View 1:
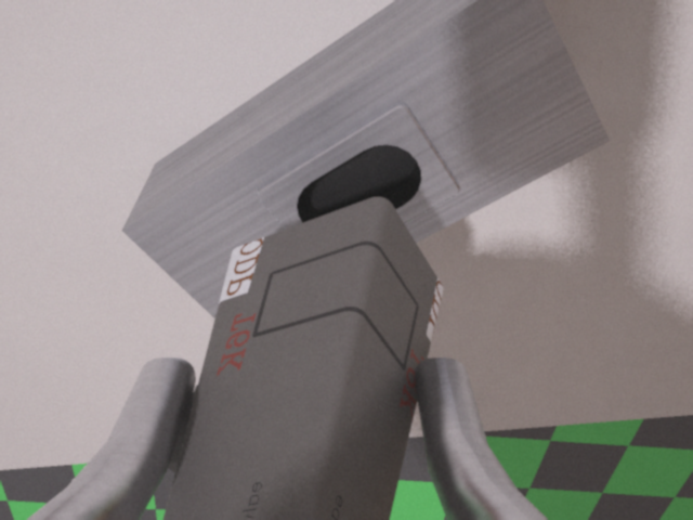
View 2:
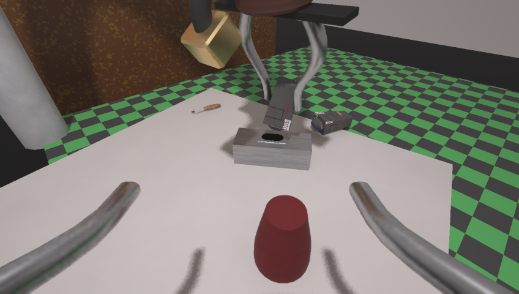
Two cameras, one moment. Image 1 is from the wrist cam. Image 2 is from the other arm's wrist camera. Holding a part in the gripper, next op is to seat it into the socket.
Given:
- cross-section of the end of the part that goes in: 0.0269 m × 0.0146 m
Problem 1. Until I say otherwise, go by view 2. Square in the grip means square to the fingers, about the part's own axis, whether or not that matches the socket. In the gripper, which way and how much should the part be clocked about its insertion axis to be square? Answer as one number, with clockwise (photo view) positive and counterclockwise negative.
30°
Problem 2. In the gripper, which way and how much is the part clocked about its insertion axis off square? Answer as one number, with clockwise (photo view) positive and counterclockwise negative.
-30°
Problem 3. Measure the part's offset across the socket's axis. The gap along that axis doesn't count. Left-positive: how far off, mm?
-3.3 mm
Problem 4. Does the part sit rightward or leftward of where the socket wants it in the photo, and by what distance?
Rightward, 3.3 mm
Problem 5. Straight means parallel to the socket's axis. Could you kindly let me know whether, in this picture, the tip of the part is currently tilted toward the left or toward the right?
The tip is tilted toward the left.
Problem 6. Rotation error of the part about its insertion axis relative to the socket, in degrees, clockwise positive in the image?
+4
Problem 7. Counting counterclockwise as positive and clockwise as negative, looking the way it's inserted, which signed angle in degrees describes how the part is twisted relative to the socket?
-4°
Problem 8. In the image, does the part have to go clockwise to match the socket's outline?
No.
